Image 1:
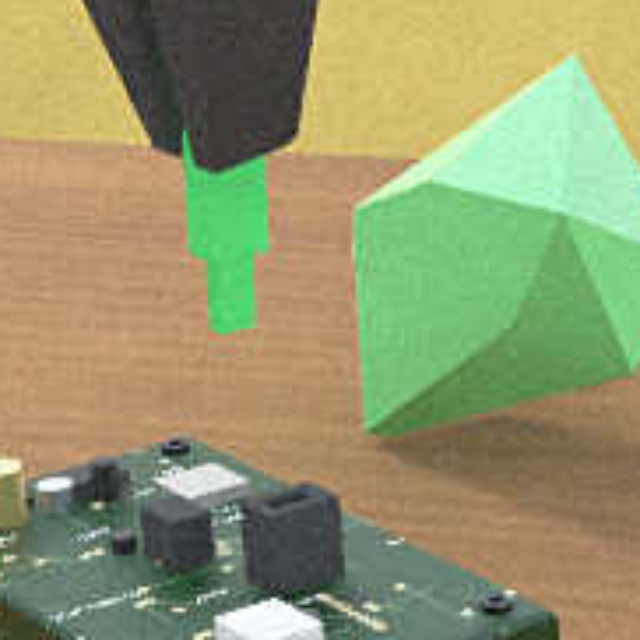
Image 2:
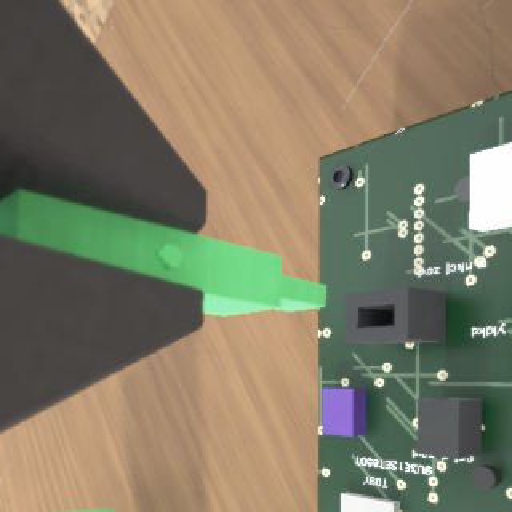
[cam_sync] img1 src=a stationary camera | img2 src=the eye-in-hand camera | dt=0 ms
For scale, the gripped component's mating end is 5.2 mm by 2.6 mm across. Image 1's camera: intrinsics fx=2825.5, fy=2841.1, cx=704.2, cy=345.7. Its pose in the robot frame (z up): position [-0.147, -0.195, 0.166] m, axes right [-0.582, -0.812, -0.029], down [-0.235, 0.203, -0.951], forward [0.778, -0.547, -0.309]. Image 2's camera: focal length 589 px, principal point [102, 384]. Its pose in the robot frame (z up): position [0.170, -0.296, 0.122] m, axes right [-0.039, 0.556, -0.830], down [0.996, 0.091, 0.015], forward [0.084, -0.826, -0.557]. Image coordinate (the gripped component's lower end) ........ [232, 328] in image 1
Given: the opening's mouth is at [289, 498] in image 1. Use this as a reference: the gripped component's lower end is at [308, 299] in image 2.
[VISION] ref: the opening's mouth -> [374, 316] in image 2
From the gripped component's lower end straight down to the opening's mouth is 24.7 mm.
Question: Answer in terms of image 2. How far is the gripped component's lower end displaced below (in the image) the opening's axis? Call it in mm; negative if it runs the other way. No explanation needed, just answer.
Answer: -1.4
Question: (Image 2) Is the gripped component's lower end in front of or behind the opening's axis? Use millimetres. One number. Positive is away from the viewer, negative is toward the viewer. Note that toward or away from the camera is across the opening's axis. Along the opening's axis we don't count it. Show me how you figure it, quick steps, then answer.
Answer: Image 2: tip at [308, 299], opening at [374, 316]
Image 1: tip at [232, 328], opening at [289, 498]
Let g be the gap along the axis, d the offset away from image 2's camera, and s the offset downward in image 2
s ≈ -1.4 mm
In image 2 it looks 7.6 mm out along the axis: 0.53 g + 0.85 d + 0.01 s = 7.6
In image 1 it looks 21.9 mm out along the axis: 0.94 g + 0.12 d + 0.33 s = 21.9
Solving: g = 24.6 mm, d = -6.4 mm
=> -6.4
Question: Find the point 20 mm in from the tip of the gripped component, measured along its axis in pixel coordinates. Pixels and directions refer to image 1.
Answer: [224, 175]
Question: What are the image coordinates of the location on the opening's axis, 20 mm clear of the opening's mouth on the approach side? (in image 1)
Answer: [277, 351]
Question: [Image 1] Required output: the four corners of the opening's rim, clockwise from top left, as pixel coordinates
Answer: [262, 501], [301, 489], [315, 496], [276, 507]
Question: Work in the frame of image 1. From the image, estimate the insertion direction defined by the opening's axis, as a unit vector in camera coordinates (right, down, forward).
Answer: [0.03, 0.95, 0.31]
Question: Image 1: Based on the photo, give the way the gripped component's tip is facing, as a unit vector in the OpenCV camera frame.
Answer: [-0.01, 0.94, 0.35]
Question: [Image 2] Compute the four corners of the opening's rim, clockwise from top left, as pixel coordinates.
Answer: [357, 307], [393, 303], [393, 325], [357, 327]
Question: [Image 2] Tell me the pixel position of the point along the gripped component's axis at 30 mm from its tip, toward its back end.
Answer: [105, 258]
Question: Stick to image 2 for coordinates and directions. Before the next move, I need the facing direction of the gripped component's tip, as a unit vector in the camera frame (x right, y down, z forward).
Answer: [0.83, 0.05, 0.56]
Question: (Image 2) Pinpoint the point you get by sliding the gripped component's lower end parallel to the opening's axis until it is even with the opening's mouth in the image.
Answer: [416, 310]
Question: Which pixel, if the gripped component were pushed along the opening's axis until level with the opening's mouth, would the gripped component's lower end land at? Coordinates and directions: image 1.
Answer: [248, 511]
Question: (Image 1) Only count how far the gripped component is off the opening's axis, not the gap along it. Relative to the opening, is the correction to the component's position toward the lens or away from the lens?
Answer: Away from the lens
